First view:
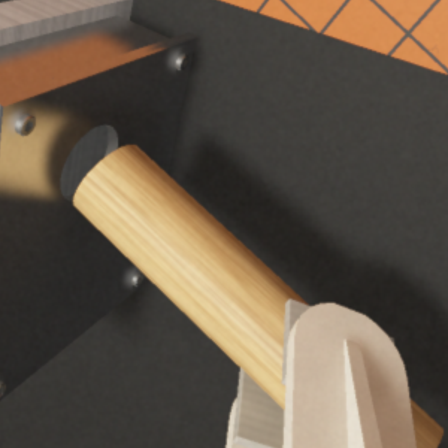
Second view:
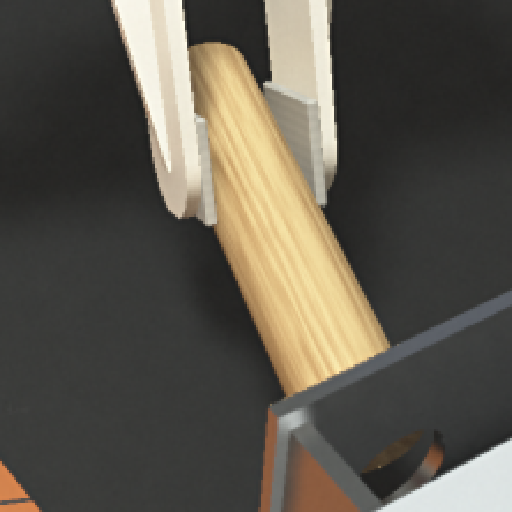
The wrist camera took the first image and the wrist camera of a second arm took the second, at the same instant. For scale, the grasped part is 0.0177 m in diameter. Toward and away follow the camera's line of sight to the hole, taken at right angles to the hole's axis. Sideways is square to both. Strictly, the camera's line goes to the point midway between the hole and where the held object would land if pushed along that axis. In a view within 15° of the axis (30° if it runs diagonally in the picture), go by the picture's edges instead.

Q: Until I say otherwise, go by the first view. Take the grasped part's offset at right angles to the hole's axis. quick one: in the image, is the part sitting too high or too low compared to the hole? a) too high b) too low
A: b
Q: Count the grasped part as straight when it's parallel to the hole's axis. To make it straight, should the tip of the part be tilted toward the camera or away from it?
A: The tip should be tilted 7° away from the camera.
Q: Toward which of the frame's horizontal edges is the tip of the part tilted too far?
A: Toward the top edge
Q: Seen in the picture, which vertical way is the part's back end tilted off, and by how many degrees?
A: Down, 15°
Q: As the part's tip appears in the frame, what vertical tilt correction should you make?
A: Tip tilted down
